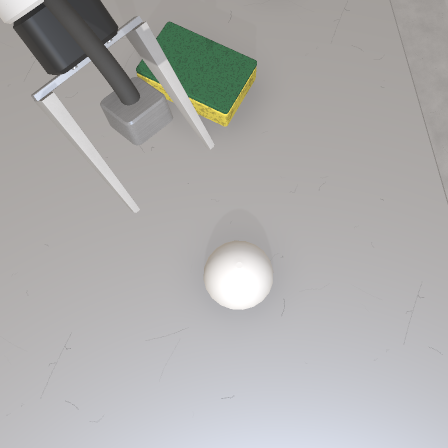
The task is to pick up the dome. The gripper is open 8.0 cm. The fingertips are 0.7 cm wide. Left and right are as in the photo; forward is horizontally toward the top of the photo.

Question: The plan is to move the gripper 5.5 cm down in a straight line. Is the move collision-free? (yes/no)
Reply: yes
